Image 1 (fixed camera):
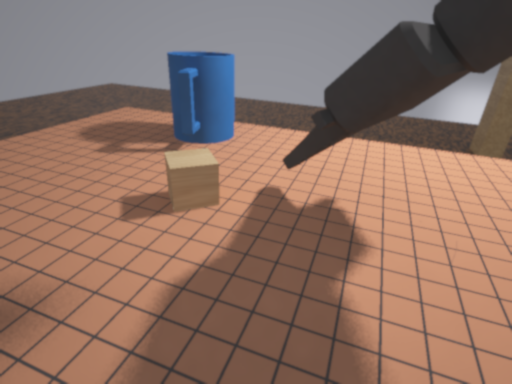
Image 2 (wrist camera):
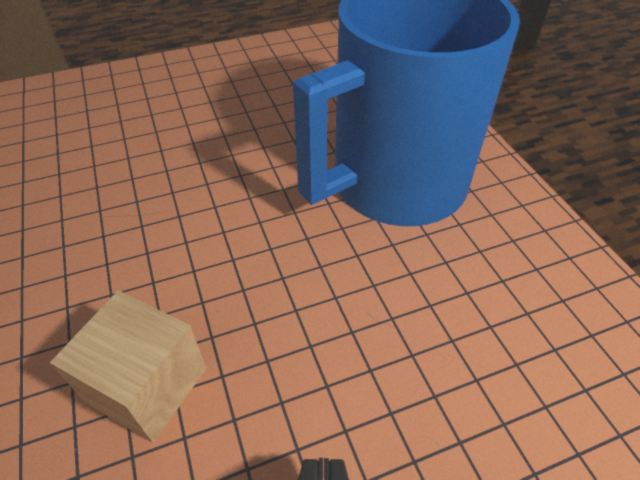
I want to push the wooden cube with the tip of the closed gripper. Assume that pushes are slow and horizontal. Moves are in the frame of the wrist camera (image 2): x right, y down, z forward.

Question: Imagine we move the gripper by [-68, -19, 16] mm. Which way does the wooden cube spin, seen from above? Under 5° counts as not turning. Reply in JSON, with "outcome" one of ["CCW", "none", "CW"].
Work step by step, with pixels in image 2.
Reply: The push goes from [323, 472] to [133, 399].
In image 2, it goes mostly left.
The center of mass is at [135, 365]. Projected to the push's height, it's at [132, 360].
The push's line passes below the center of mass.
Pushing left, below the center of mass, turns it clockwise.
Answer: {"outcome": "CW"}
